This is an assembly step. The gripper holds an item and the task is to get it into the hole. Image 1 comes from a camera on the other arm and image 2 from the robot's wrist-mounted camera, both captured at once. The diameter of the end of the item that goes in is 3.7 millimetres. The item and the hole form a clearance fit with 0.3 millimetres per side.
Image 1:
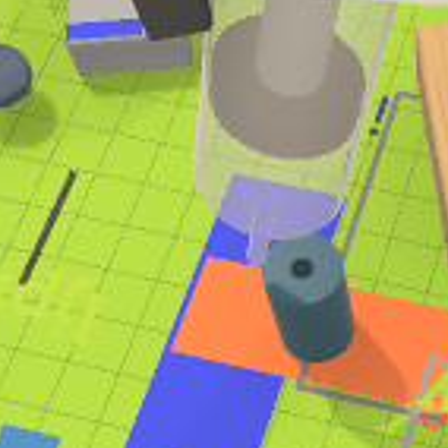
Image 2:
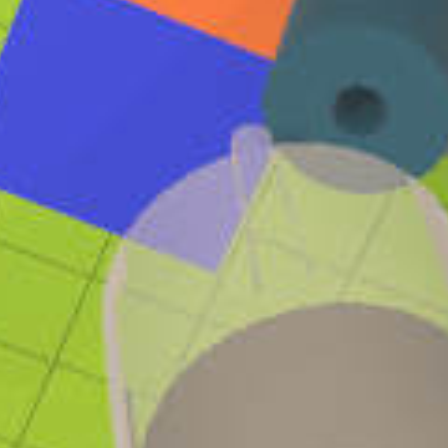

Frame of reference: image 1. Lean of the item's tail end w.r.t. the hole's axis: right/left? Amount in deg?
right, 16 degrees

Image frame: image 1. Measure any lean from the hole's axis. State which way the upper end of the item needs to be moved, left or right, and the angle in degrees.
Left, 16 degrees

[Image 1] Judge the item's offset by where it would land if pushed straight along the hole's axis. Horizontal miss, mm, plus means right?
-7.3 mm

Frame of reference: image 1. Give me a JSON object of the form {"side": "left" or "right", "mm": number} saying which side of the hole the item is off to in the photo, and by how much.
{"side": "left", "mm": 7.3}
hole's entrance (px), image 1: (302, 268)
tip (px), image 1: (255, 259)
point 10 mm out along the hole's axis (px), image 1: (294, 237)
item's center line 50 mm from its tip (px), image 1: (294, 45)
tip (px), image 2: (250, 141)
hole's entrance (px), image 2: (359, 111)
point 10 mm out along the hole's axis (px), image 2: (342, 178)
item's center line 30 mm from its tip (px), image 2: (304, 367)
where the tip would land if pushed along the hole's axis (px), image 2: (261, 109)
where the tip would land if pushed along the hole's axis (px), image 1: (260, 275)
